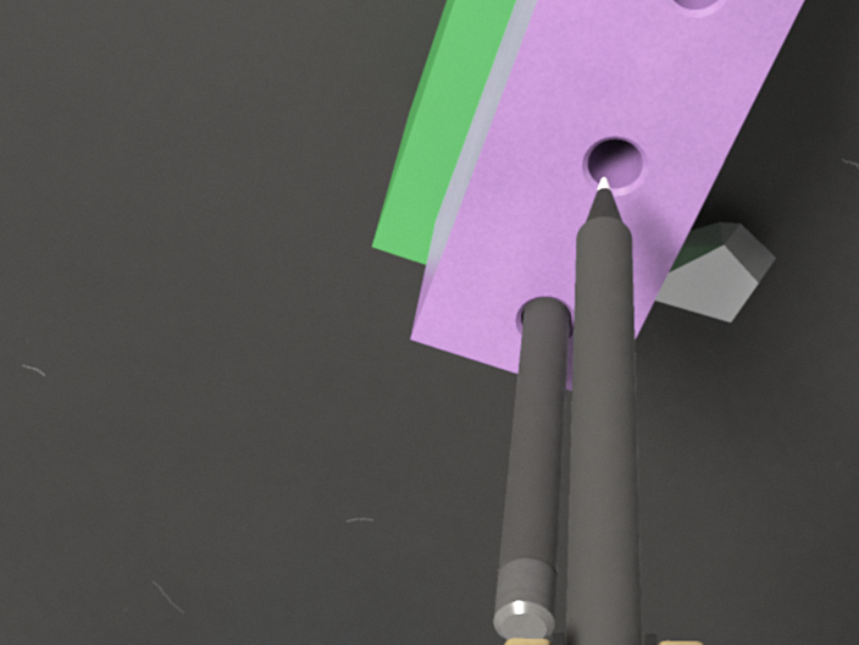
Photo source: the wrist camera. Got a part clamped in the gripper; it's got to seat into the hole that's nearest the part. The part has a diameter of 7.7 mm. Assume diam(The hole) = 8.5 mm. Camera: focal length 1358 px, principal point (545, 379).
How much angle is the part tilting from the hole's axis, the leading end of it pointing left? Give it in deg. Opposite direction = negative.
0
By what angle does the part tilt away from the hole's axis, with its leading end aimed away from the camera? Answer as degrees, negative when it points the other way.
-6
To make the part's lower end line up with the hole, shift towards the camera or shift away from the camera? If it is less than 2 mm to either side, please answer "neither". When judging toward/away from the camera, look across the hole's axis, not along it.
Away
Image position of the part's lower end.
(604, 179)
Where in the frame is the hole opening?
(615, 166)
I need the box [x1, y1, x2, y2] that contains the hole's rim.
[587, 141, 643, 191]
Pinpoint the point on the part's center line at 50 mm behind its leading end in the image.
(604, 417)
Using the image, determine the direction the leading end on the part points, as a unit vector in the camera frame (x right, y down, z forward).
[0.03, -0.67, 0.74]
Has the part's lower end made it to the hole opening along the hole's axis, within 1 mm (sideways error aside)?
No
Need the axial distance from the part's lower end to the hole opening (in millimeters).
11 mm
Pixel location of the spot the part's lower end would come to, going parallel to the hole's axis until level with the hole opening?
(604, 144)
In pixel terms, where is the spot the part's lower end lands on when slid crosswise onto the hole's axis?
(615, 202)
